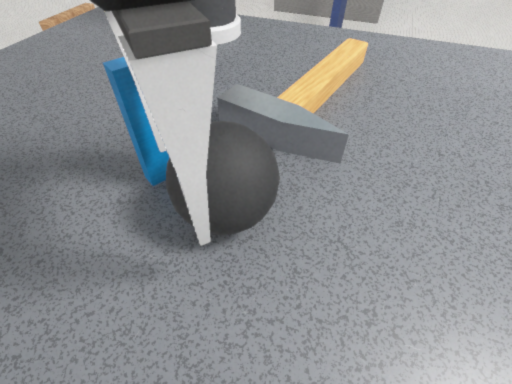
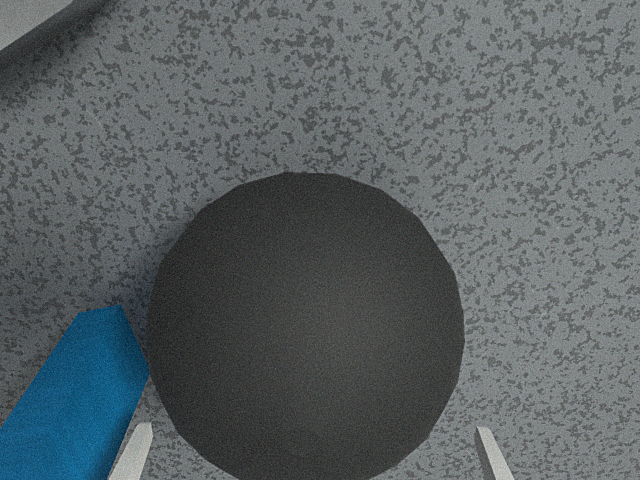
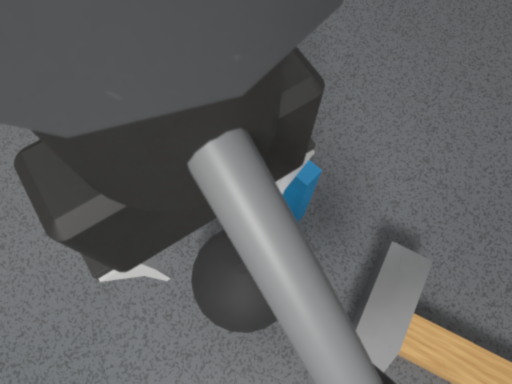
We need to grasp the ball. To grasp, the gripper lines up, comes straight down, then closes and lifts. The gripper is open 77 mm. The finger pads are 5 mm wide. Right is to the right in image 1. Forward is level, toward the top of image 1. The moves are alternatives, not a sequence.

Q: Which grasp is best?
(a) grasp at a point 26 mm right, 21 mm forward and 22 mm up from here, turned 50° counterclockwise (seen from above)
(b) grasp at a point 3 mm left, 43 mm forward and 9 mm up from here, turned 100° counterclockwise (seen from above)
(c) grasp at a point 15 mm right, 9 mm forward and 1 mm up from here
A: (c)

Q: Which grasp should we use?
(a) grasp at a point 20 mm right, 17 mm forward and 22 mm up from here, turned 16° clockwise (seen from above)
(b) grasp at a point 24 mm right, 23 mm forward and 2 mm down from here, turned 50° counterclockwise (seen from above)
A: (b)

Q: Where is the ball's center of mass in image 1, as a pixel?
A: [223, 178]
